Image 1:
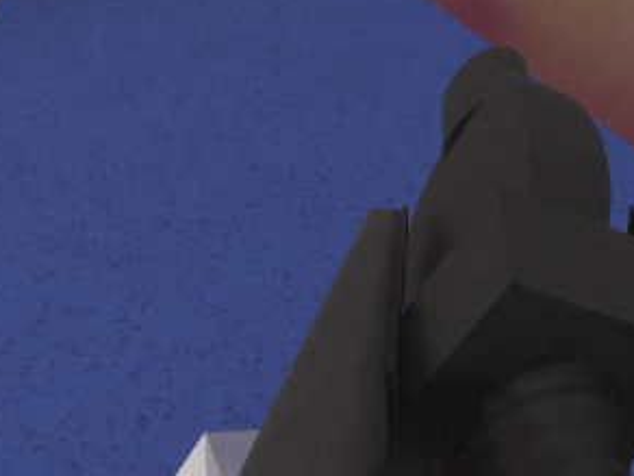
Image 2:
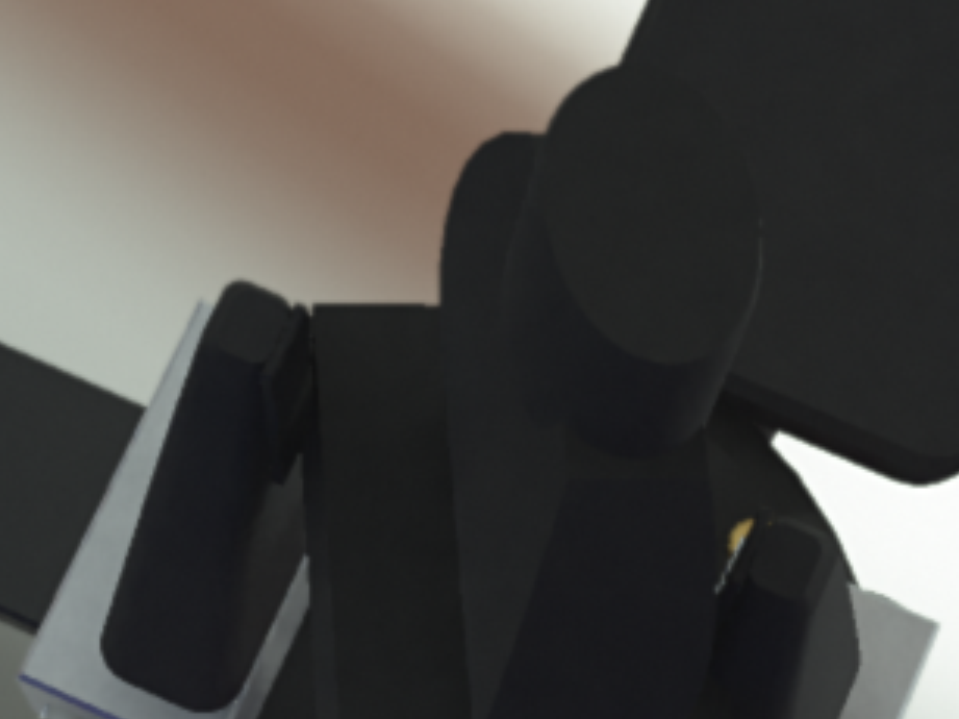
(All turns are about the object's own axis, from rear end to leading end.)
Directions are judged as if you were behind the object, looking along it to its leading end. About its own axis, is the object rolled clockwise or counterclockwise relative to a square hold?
clockwise
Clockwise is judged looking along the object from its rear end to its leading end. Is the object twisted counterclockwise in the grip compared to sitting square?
no
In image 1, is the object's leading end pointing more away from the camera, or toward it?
away
